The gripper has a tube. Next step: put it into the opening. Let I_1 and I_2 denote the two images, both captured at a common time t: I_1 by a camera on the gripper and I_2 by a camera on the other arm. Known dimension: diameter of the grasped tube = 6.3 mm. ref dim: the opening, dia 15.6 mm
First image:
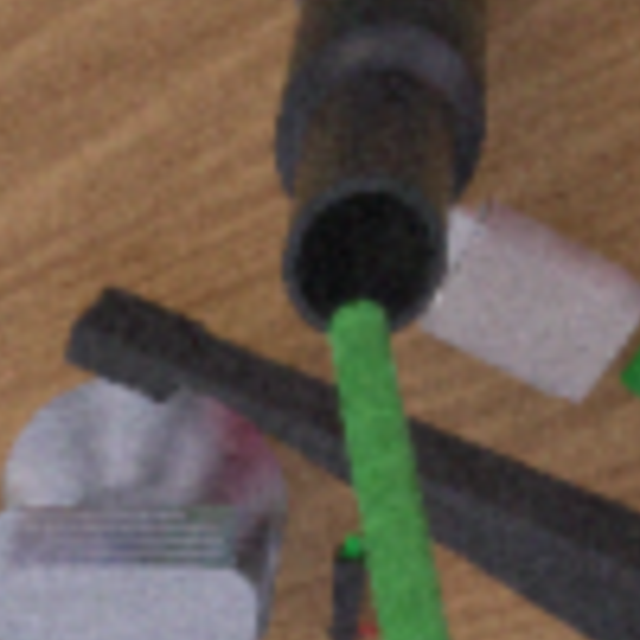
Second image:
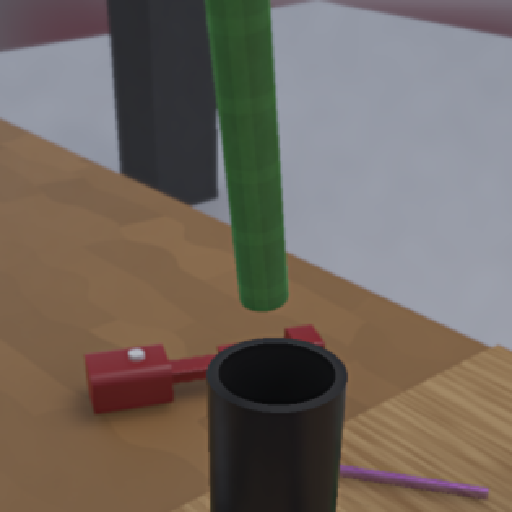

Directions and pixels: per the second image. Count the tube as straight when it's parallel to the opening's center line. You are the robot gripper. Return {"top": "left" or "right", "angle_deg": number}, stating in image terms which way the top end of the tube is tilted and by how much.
{"top": "left", "angle_deg": 5}

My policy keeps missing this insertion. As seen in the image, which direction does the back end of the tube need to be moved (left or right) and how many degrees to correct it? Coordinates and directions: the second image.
Right, 5 degrees

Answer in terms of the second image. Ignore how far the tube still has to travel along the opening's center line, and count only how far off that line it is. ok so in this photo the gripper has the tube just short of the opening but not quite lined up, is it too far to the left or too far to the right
too far to the left

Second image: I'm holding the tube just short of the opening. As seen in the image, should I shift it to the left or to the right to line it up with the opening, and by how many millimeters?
To the right, 2 mm

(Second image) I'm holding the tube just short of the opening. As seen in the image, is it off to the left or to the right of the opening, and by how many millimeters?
To the left, 2 mm

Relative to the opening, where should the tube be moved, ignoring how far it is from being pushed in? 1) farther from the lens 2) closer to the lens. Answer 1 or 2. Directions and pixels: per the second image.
1

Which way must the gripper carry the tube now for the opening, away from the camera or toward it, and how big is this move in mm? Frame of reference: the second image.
Away from the camera, 1 mm.

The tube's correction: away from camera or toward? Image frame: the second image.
Away from the camera.

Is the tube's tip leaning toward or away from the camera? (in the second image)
It's leaning away from the camera.

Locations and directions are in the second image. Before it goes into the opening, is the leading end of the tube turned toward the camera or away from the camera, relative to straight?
away
